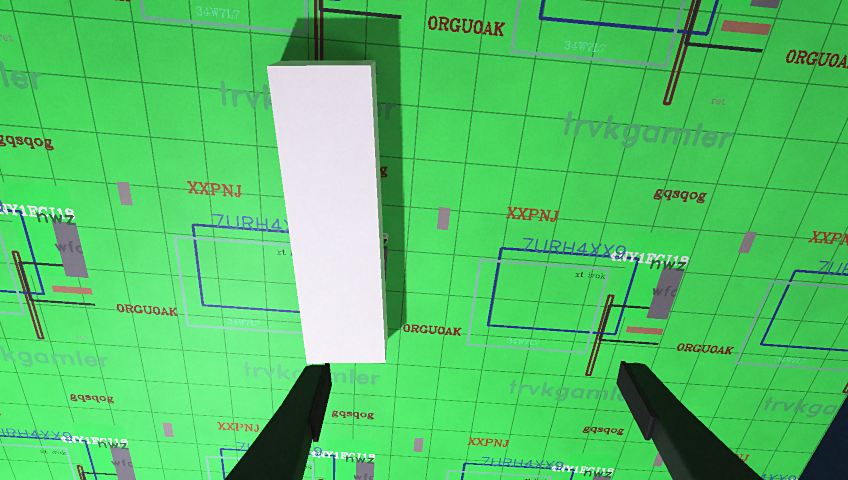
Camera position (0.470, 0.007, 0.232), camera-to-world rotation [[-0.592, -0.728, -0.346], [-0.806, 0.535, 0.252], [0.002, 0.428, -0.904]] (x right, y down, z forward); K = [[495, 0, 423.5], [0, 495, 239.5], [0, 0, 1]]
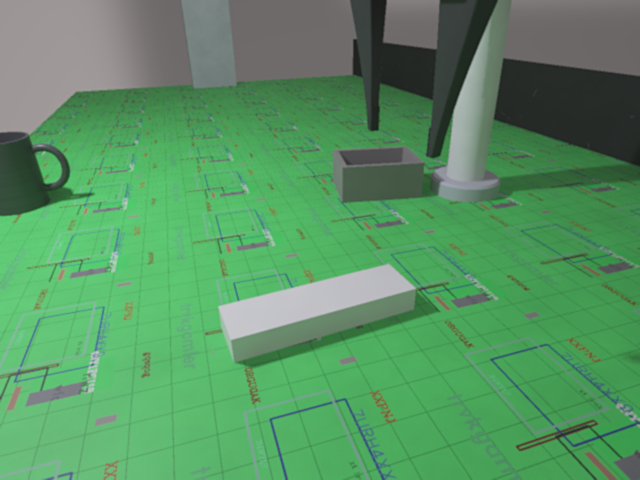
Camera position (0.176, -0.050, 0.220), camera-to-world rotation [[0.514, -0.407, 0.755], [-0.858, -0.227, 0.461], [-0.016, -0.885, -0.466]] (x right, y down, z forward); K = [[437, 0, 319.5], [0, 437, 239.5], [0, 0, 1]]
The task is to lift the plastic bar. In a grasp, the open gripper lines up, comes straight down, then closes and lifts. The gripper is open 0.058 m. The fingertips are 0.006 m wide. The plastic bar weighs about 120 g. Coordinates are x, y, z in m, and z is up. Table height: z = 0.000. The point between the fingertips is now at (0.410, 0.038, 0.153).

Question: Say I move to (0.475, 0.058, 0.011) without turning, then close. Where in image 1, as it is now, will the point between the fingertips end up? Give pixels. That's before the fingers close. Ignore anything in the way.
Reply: (319, 74)

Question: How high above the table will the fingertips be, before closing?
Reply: 0.011 m

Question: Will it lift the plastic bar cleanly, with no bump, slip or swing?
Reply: Yes

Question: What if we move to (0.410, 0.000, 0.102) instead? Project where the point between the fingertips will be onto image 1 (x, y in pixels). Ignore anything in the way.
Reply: (571, 183)

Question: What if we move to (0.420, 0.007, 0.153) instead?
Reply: (586, 258)
